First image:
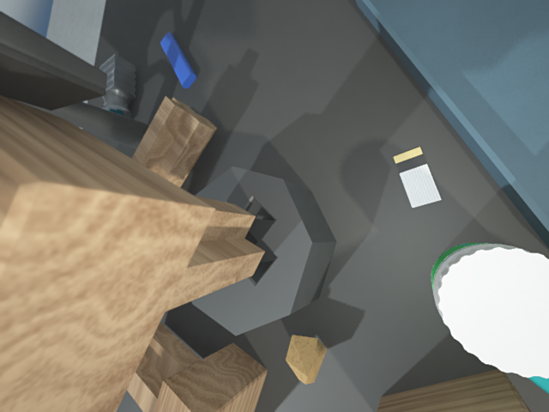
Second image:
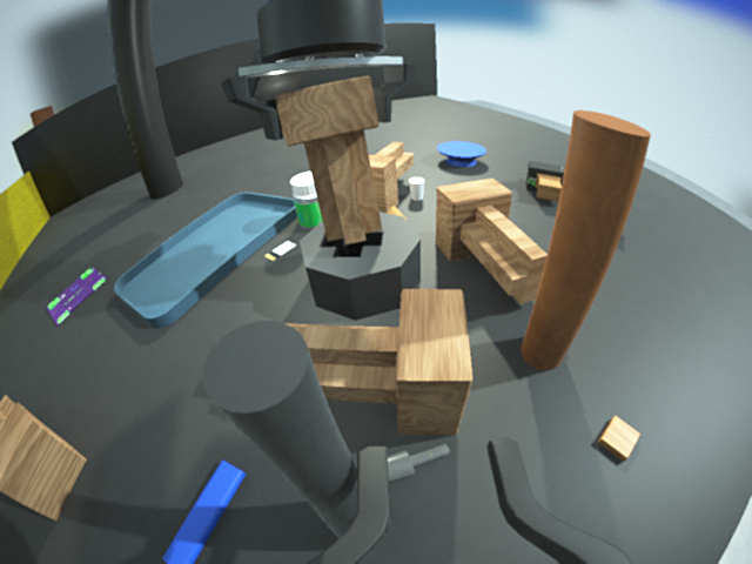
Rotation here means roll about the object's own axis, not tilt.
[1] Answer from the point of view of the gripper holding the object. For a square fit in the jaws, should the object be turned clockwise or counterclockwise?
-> Counterclockwise
